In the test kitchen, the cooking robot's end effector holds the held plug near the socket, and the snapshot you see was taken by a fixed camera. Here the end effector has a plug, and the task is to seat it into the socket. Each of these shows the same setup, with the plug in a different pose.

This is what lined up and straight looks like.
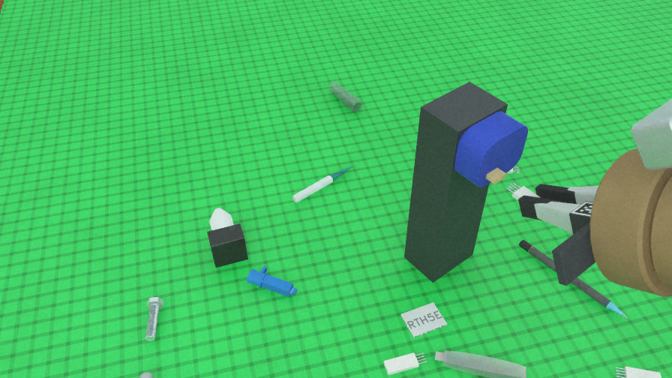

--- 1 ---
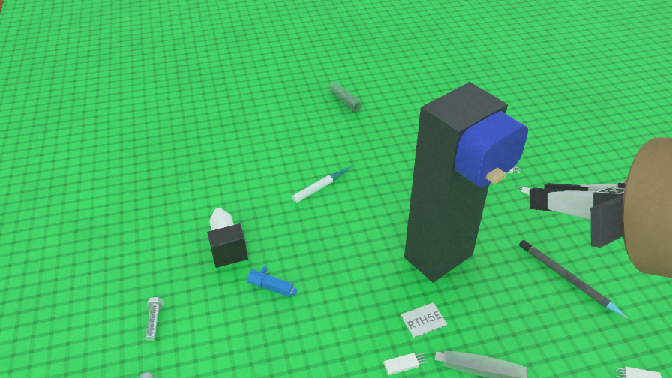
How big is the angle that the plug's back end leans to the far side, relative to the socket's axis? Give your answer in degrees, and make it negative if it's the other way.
-14.5
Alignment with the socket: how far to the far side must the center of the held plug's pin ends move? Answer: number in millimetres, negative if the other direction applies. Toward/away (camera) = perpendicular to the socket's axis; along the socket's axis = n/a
-6
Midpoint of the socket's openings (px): [500, 179]

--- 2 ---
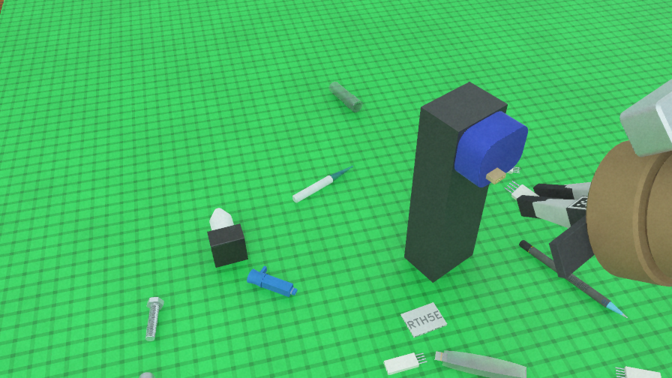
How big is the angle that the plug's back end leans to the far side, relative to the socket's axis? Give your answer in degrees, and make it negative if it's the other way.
0.6
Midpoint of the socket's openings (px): [500, 179]

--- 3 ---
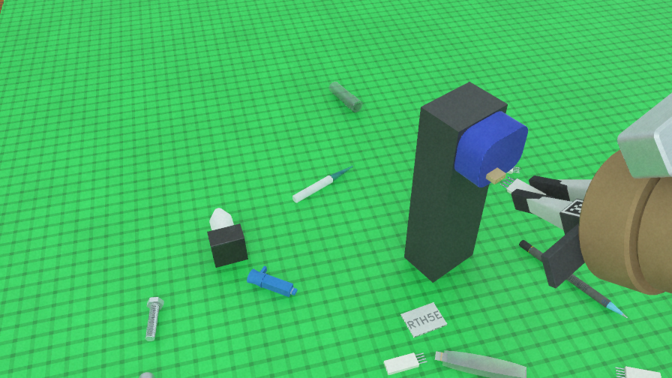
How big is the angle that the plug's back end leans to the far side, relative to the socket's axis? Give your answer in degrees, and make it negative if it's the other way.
-10.0
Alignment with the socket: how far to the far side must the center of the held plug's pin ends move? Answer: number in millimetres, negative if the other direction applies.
-1
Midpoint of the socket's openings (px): [500, 179]

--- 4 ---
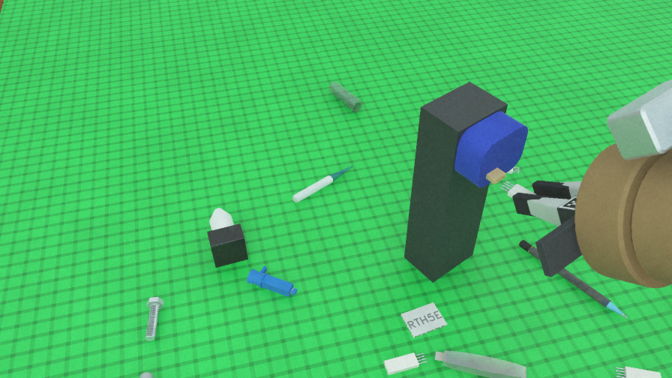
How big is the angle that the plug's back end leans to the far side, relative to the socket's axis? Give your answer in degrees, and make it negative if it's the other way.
5.4
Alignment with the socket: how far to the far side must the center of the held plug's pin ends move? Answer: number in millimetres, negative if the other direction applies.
0
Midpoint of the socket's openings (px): [500, 179]

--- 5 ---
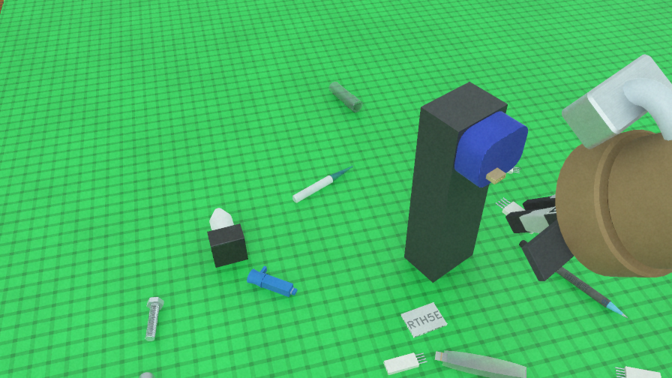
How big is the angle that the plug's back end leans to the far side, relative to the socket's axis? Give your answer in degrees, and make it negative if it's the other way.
2.3
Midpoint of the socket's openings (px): [500, 179]

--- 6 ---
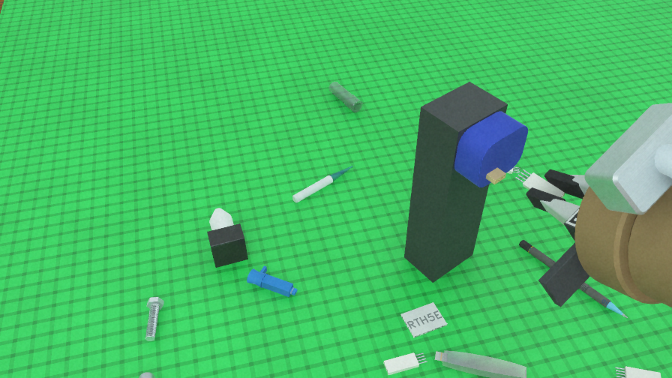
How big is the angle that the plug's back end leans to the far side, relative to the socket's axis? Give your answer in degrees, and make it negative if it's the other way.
0.7
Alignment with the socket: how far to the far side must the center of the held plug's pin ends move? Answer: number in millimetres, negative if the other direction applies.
4
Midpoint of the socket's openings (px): [500, 179]

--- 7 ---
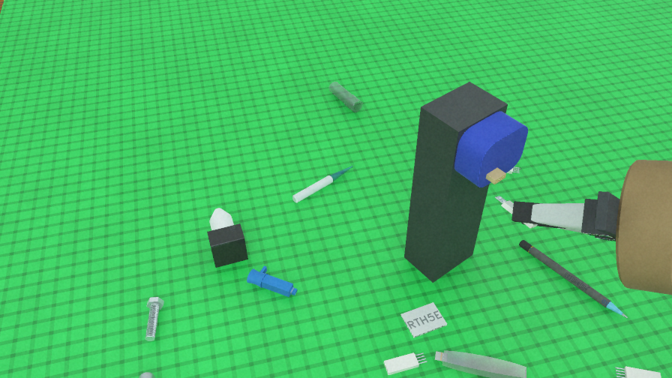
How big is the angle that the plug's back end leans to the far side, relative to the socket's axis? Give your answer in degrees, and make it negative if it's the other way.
7.9
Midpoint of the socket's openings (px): [500, 179]
